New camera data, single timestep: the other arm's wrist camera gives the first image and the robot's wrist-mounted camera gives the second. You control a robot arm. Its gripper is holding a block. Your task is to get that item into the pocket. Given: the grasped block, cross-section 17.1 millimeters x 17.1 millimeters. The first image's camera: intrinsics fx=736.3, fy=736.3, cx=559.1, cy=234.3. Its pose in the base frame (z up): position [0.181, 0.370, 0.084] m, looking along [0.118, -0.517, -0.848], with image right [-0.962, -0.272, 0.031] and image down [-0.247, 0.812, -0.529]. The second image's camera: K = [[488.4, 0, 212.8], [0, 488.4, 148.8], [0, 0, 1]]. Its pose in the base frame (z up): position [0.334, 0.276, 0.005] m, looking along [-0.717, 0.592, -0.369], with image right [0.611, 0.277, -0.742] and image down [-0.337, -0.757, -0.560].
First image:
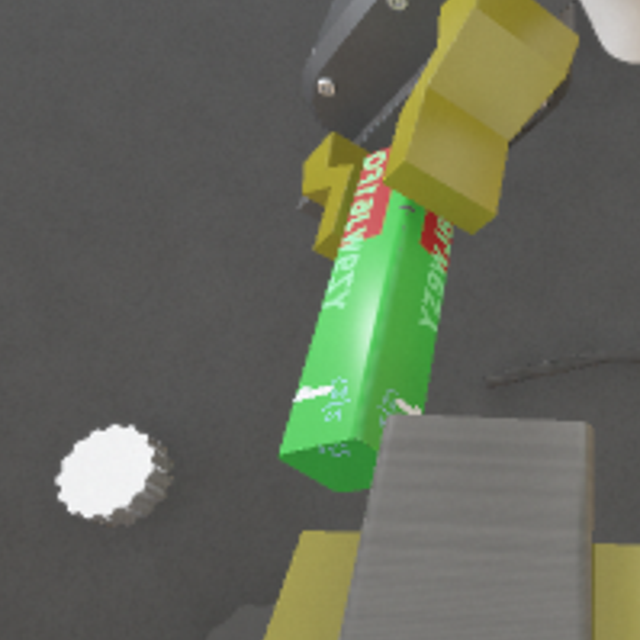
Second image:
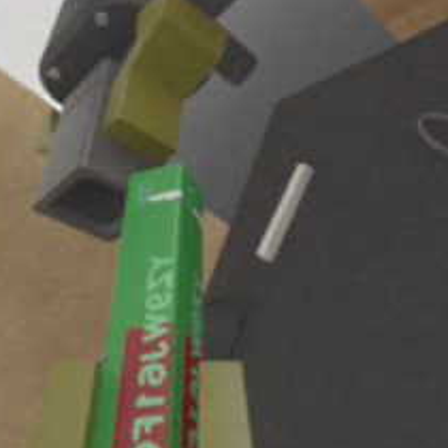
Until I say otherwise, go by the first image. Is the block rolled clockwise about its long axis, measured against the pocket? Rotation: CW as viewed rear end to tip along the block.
yes
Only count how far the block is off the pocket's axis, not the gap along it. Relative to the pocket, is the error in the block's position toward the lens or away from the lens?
Away from the lens
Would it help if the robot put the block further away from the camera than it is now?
No
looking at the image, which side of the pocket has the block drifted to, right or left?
left
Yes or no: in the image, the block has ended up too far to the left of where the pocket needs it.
Yes
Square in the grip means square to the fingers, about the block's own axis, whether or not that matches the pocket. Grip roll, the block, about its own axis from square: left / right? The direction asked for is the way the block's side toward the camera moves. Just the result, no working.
right
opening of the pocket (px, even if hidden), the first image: x=493, y=463
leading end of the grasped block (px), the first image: x=346, y=467
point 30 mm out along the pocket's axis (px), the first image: x=509, y=309
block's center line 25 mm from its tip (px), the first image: x=375, y=342
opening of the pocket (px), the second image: x=96, y=207
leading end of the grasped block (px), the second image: x=167, y=186
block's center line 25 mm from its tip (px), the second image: x=161, y=263
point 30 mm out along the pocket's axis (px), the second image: x=79, y=298
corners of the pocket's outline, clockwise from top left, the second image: x=51, y=209, x=85, y=179, x=142, y=206, x=106, y=232
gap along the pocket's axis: 1.8 mm
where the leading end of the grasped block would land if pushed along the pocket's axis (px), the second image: x=167, y=181
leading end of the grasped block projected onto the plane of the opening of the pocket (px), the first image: x=344, y=478
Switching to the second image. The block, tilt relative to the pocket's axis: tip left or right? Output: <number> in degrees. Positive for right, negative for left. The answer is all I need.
0
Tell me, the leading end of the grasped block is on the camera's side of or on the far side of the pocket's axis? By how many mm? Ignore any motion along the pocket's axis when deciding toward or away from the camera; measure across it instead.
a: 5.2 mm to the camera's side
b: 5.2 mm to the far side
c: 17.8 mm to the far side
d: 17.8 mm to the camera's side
d
